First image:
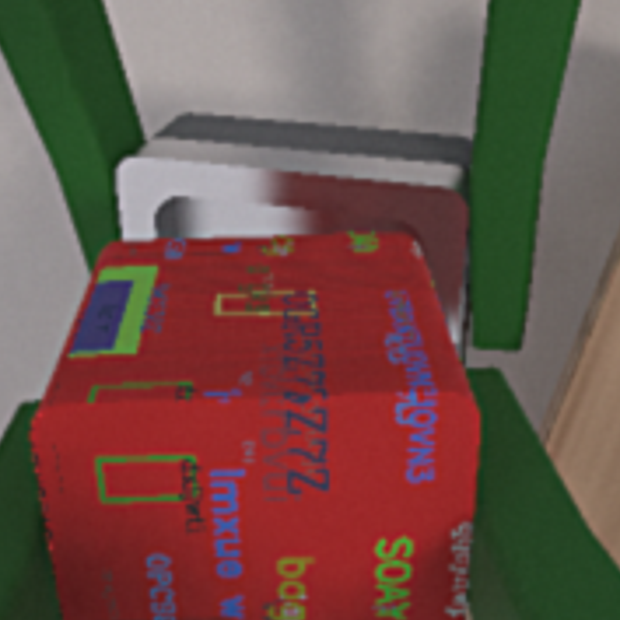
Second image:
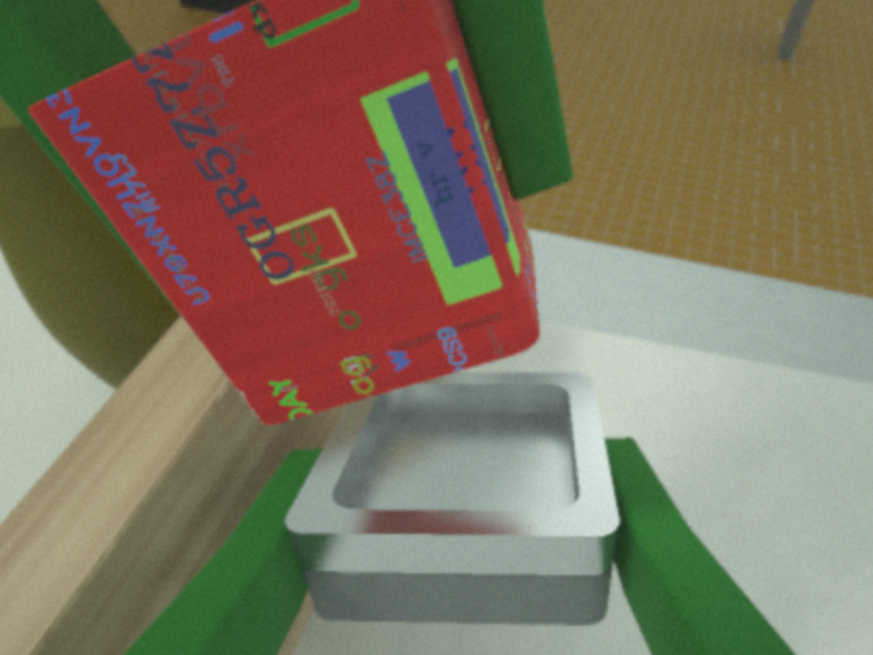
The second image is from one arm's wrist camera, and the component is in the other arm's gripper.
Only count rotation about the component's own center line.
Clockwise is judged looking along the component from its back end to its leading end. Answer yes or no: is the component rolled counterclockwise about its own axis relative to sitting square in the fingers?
no

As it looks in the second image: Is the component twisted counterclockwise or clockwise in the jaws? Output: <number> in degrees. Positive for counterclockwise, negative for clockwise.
-3

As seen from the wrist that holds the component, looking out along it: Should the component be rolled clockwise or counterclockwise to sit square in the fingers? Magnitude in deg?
counterclockwise, 3°

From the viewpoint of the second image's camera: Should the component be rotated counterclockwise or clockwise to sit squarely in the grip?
counterclockwise
